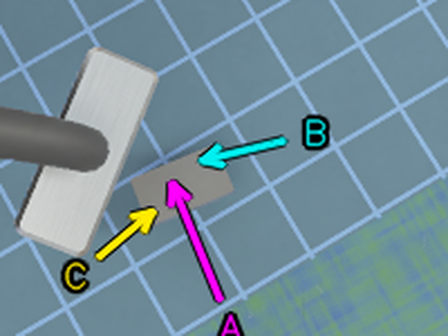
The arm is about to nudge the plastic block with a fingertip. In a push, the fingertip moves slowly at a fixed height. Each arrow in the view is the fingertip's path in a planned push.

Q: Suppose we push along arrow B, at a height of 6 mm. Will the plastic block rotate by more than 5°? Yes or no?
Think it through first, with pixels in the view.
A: The push goes from (283, 141) to (202, 160).
In the view, it goes mostly left.
The center of mass is at (183, 186).
The push's line passes above the center of mass.
Pushing left, above the center of mass, turns it counterclockwise.
Answer: Yes
